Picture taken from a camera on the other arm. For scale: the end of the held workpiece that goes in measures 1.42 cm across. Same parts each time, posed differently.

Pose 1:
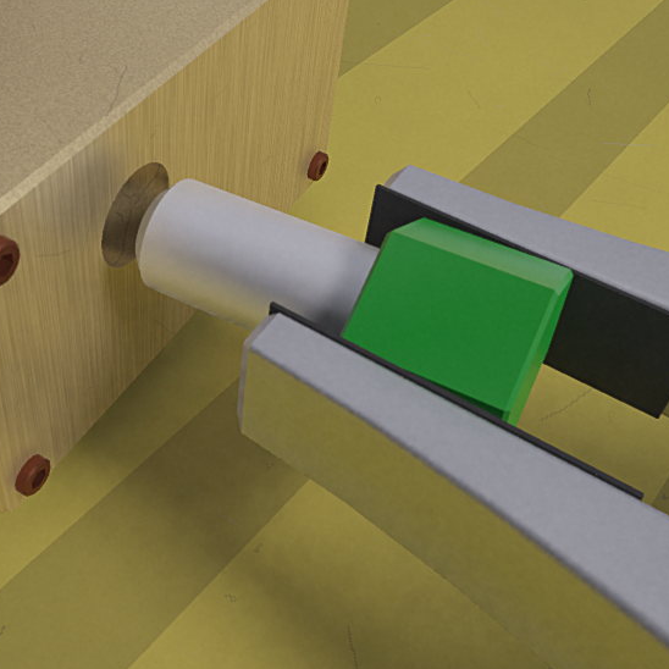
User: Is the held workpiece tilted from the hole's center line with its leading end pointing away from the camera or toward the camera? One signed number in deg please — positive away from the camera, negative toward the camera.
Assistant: 1

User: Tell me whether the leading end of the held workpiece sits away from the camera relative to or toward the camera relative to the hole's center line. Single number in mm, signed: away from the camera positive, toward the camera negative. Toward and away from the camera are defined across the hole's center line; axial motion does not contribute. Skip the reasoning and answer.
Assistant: -2

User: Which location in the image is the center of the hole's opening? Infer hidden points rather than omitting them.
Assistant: (136, 215)

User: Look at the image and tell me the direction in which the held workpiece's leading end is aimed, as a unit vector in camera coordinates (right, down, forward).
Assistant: [-0.86, -0.34, 0.38]

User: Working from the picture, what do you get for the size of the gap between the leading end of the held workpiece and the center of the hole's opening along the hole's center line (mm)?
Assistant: 4

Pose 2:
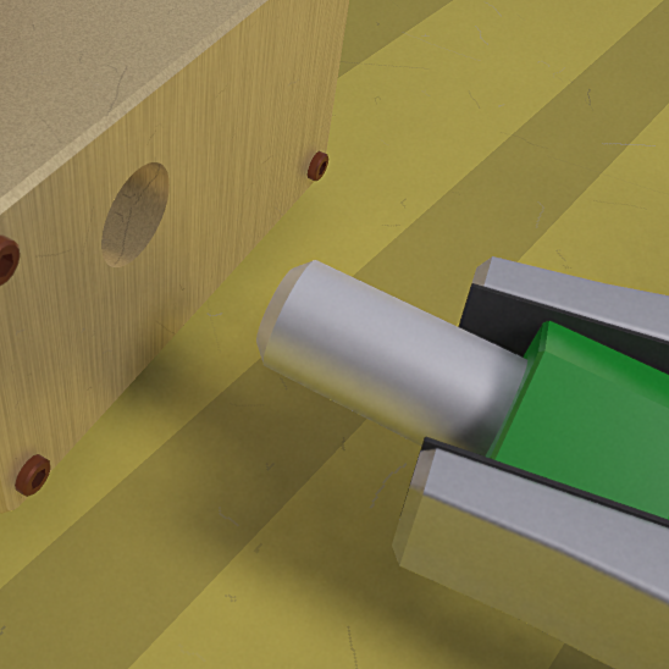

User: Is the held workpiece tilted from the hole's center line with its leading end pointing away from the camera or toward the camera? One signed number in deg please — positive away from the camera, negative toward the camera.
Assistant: -7

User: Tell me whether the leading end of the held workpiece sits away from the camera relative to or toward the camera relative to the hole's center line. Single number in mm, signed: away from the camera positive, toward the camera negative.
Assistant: 3

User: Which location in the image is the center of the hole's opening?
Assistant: (136, 215)

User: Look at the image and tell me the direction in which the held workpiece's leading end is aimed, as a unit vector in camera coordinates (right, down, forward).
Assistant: [-0.87, -0.42, 0.26]

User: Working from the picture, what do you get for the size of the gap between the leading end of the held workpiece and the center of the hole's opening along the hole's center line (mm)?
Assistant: 21

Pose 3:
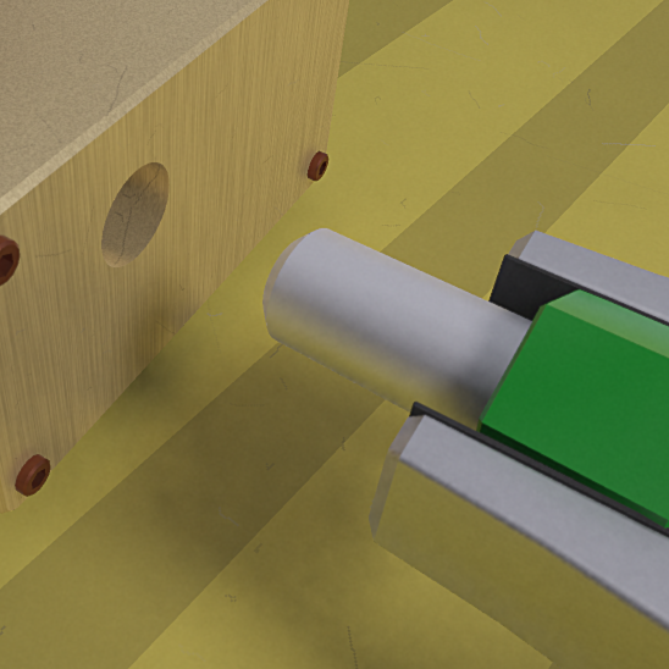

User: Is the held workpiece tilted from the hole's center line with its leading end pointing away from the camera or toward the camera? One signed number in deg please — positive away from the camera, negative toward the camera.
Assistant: 8

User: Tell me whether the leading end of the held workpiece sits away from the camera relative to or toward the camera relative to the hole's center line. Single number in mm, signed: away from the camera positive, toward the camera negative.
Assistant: -1

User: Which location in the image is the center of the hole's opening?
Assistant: (136, 215)

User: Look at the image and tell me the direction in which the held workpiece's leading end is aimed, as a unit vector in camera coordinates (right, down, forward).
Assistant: [-0.78, -0.39, 0.50]

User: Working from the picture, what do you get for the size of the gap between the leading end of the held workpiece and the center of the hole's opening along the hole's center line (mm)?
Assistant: 22

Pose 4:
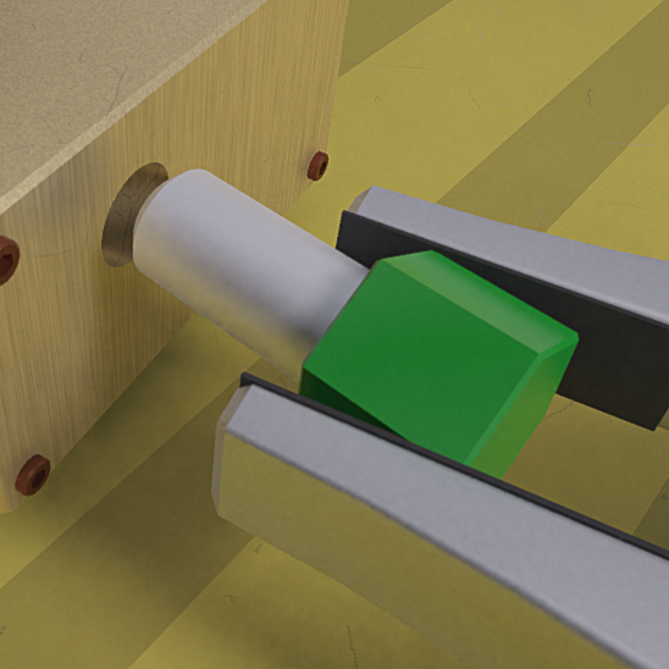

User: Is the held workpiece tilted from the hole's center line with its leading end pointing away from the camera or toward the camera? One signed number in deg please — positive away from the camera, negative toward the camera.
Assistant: 7

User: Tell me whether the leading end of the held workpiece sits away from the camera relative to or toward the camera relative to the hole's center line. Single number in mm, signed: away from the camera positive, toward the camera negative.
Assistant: -5

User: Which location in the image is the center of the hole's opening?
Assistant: (136, 215)

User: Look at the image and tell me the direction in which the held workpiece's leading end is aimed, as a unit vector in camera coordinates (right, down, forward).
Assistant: [-0.74, -0.48, 0.48]

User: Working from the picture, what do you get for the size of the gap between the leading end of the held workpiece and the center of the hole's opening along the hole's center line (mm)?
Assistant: 6

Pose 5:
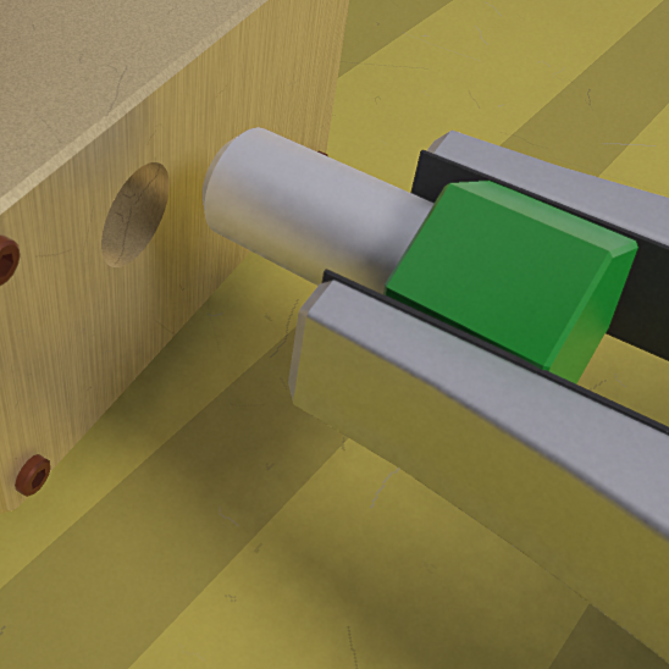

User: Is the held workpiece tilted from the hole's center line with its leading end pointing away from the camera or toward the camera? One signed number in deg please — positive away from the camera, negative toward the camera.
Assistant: 7

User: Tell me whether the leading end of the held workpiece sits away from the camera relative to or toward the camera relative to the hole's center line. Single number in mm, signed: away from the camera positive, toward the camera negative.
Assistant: 3

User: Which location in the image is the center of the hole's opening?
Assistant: (136, 215)

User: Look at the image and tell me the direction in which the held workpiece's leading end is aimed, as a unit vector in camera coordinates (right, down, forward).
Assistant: [-0.77, -0.41, 0.49]

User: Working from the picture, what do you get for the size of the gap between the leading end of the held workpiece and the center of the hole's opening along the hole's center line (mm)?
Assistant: 8

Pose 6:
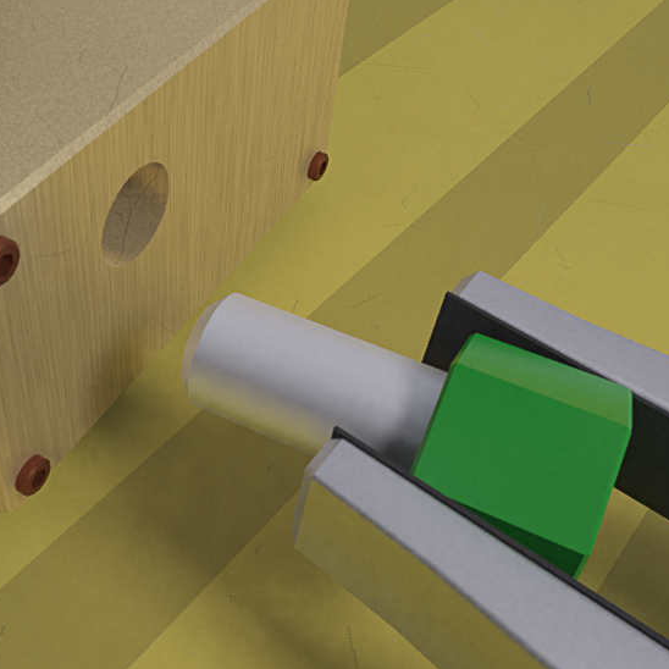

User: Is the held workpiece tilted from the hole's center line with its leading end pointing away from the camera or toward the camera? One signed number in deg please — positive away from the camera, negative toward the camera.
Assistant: -2

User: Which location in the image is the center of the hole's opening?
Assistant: (136, 215)

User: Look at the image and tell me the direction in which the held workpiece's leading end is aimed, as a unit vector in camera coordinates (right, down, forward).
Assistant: [-0.89, -0.32, 0.34]

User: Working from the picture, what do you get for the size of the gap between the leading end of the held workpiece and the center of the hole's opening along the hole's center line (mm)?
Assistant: 15

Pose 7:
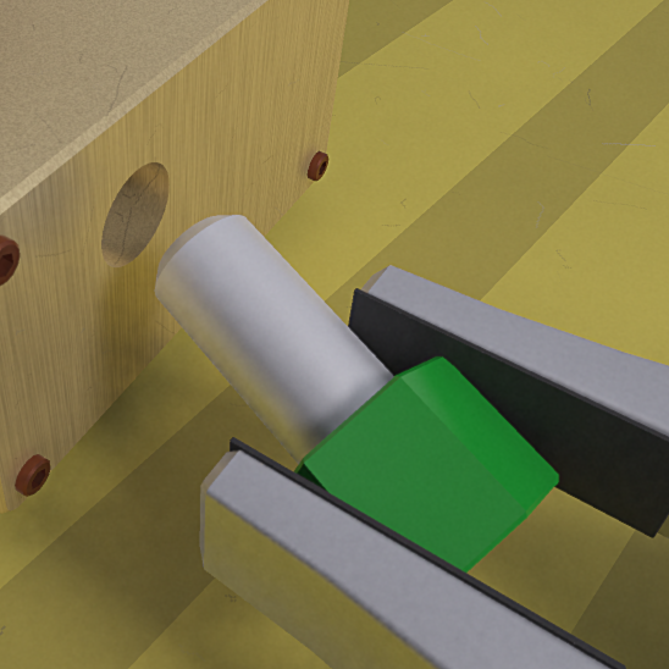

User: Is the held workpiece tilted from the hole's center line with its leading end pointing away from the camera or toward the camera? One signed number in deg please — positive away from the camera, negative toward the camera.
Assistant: 0

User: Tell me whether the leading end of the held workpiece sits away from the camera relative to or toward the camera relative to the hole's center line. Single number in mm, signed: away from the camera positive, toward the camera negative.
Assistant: -3

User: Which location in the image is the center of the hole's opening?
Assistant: (136, 215)

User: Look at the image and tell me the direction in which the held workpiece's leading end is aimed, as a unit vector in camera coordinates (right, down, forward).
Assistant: [-0.63, -0.69, 0.35]

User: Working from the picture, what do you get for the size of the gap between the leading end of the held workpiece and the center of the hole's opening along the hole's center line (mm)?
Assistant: 10

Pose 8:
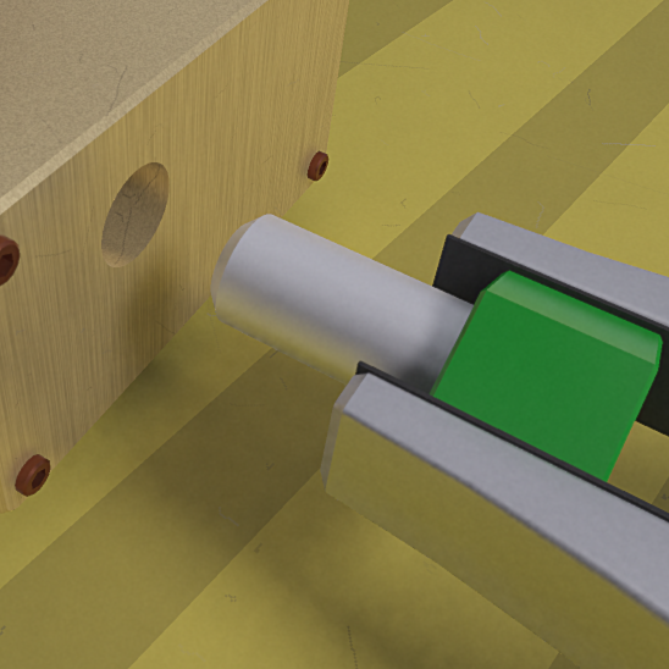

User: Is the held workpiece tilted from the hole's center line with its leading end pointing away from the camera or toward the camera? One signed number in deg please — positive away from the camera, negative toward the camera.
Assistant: 0

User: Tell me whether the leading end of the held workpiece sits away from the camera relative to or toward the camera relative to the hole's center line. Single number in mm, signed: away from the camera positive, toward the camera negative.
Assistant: 0

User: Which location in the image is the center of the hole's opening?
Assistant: (136, 215)

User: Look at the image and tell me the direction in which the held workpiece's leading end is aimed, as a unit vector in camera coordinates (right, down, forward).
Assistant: [-0.84, -0.40, 0.37]

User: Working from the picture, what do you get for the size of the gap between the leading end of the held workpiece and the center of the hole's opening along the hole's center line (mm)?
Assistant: 14
